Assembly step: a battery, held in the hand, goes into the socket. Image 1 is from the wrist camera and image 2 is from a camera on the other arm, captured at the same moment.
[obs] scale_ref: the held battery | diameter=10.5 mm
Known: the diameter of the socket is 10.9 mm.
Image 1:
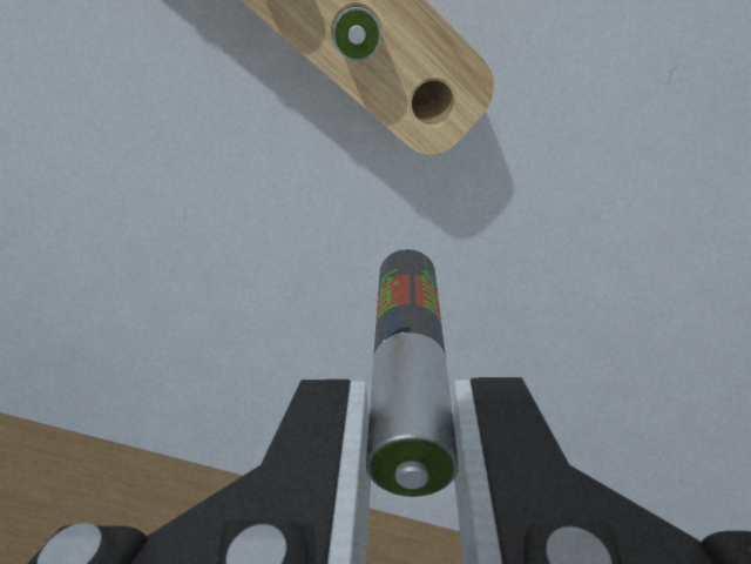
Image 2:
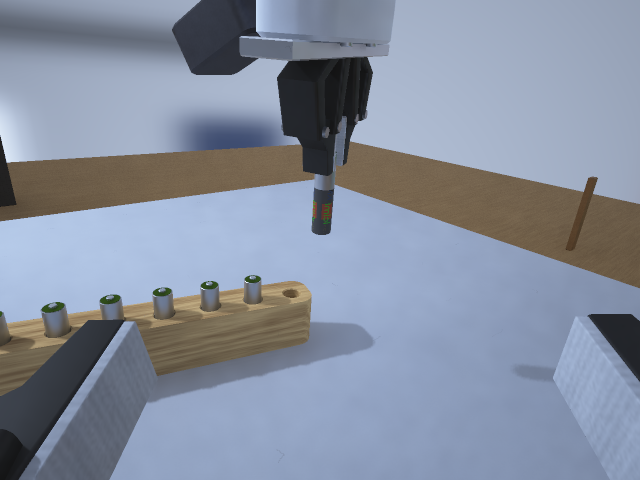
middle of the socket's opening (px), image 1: (433, 103)
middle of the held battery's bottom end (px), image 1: (407, 273)
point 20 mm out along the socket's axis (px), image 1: (445, 118)
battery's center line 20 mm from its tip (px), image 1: (408, 338)
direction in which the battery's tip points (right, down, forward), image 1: [0.04, -0.52, 0.85]
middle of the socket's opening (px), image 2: (291, 292)
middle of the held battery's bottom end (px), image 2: (321, 231)
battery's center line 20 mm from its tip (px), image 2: (323, 196)
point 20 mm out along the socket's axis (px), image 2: (292, 264)
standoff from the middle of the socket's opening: 50 mm
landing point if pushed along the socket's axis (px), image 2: (315, 310)
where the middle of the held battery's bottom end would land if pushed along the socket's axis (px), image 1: (390, 188)

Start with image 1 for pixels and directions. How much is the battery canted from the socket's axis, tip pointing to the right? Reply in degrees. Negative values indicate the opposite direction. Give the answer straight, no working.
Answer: 5

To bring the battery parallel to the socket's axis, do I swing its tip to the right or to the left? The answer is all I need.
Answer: left

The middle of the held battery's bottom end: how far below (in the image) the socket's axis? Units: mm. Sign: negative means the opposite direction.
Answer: 22

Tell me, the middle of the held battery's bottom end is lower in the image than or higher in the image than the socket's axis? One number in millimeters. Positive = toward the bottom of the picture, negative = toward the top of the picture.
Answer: 22

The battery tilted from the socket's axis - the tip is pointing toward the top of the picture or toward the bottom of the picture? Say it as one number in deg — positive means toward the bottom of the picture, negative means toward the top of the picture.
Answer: -2

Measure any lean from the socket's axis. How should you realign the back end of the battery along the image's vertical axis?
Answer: Tilt it up

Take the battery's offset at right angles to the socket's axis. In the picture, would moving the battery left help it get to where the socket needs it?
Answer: No
